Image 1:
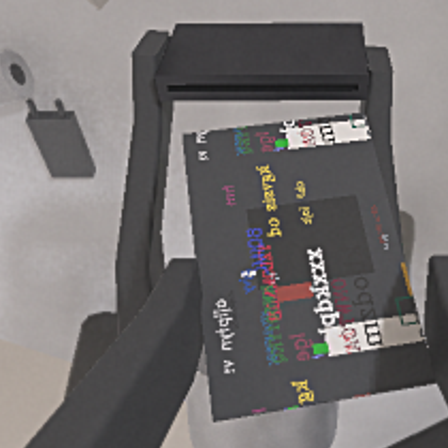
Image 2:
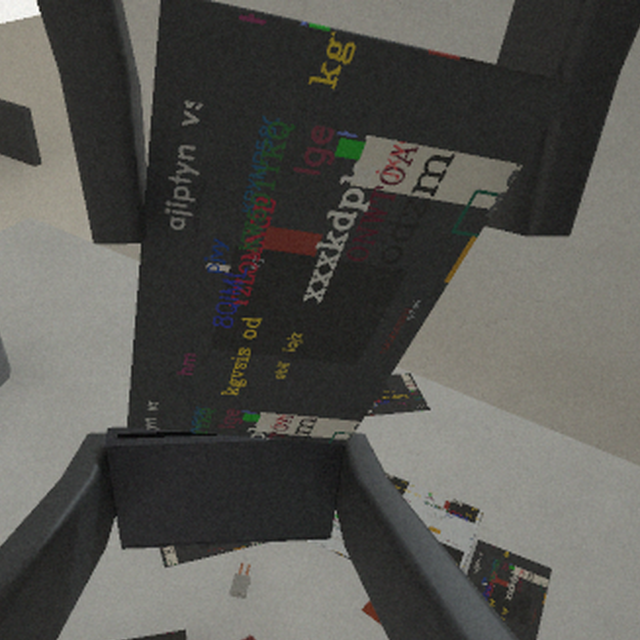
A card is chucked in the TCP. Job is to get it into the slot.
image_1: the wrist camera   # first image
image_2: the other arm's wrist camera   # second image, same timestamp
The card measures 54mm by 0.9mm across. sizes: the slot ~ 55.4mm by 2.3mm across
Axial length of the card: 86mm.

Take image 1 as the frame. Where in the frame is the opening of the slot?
[263, 88]
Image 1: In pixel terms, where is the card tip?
[274, 123]
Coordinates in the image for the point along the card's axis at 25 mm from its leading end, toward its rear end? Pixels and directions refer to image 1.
[287, 192]
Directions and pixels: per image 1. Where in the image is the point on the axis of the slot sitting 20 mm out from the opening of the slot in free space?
[258, 123]
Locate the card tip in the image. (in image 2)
[240, 435]
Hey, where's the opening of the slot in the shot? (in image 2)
[225, 432]
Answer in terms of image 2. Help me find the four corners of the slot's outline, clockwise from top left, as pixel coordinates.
[118, 433], [330, 426], [332, 431], [117, 439]
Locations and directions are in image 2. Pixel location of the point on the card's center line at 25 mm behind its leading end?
[264, 366]
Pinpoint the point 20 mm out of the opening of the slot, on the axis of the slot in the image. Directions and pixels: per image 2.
[225, 363]
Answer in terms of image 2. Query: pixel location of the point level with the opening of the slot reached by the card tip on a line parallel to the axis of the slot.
[240, 452]
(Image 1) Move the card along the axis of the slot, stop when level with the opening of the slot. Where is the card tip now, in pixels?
[275, 114]
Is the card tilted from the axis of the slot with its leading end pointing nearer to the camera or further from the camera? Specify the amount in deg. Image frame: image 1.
18 degrees nearer
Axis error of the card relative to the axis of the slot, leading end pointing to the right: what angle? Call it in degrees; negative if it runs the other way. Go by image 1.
-13
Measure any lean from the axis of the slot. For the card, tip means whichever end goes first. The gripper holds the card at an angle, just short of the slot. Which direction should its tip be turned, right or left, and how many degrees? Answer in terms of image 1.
Right, 13 degrees
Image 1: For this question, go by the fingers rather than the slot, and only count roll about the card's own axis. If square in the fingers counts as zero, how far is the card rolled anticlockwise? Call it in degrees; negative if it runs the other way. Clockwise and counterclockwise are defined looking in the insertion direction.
-2
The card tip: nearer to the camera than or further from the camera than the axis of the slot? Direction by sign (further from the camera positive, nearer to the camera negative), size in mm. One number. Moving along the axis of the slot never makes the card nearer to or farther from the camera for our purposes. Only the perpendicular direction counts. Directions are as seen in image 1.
8
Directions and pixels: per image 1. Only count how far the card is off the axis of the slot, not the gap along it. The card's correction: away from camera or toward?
Toward the camera.
